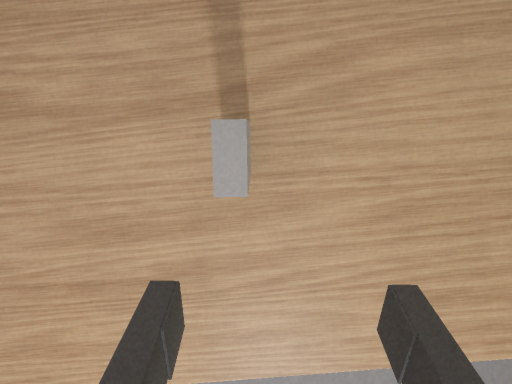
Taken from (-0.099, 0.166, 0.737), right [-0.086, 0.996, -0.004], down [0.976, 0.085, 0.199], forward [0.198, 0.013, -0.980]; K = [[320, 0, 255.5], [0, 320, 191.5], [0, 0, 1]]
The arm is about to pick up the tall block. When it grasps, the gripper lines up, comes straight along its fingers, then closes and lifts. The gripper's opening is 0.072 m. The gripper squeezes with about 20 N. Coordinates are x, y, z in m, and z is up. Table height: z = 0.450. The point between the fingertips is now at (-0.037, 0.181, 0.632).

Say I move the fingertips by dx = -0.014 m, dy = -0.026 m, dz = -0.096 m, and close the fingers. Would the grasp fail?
No.

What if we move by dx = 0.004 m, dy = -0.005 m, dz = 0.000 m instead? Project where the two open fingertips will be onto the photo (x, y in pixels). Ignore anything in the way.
(167, 312) and (365, 315)

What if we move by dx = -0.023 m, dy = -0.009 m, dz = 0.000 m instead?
(158, 241) and (366, 245)

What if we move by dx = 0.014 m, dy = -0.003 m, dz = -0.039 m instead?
(193, 287) and (340, 289)

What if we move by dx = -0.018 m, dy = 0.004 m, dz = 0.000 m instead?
(195, 258) and (402, 261)
